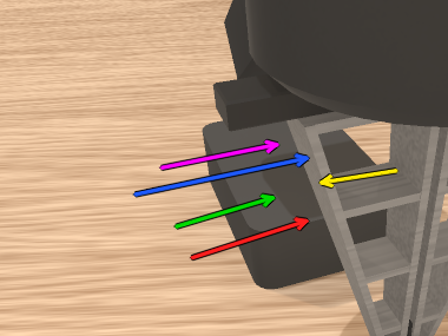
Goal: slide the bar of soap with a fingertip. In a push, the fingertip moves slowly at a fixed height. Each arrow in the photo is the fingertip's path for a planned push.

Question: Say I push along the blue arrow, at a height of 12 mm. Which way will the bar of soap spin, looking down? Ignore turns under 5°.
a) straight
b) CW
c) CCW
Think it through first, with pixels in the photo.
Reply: The push goes from (135, 194) to (306, 158).
In the photo, it goes mostly right.
The center of mass is at (292, 184).
The push's line passes above the center of mass.
Pushing right, above the center of mass, turns it clockwise.
Answer: b
